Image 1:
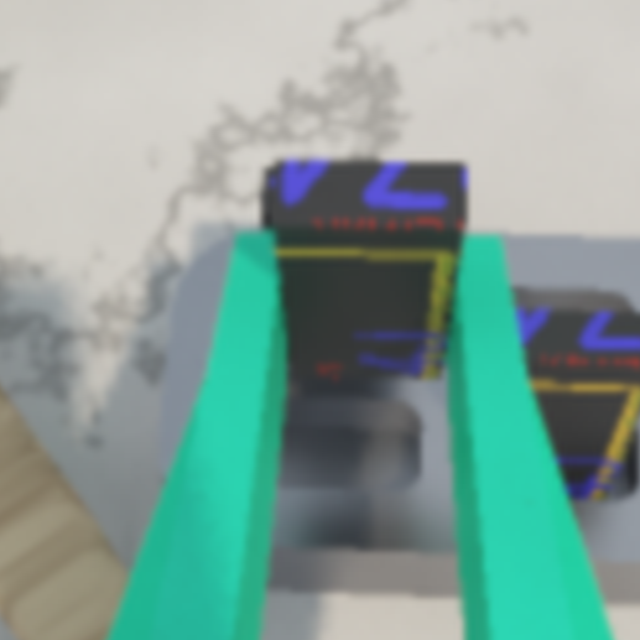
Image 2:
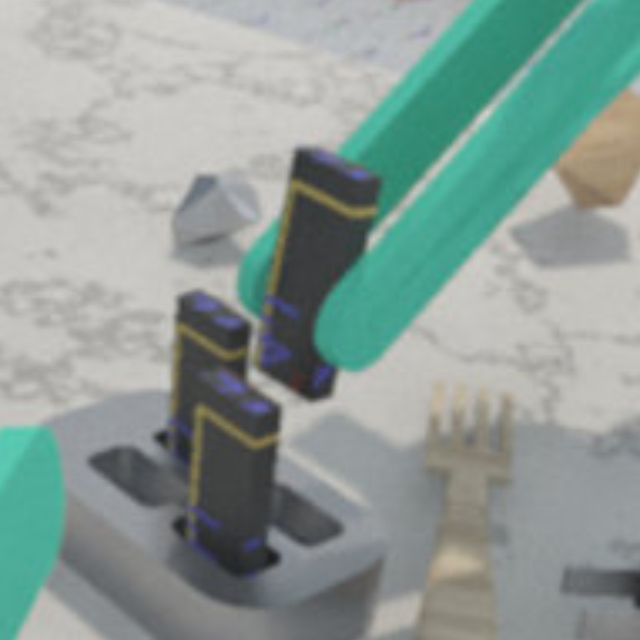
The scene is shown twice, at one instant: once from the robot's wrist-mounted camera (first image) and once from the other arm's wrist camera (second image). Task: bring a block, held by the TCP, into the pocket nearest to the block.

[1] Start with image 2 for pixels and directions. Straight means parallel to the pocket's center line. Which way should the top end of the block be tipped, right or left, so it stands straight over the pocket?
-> It should be tipped left.
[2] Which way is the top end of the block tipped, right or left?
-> It's tipped right.
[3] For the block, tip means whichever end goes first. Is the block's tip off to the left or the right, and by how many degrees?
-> The left, 5°
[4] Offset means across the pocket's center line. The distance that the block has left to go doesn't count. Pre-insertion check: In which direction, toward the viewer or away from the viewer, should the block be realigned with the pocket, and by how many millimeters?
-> Toward the viewer, 2.5 mm
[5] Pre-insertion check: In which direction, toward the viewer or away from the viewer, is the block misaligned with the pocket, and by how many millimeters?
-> Away from the viewer, 2.5 mm
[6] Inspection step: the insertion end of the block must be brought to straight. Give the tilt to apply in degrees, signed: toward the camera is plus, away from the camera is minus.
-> -5°
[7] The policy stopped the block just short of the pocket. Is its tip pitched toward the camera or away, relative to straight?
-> Its tip is pitched toward the camera.
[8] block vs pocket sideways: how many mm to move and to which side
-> 2.6 mm, right
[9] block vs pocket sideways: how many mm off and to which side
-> 2.6 mm, left
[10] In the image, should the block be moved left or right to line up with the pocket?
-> Right
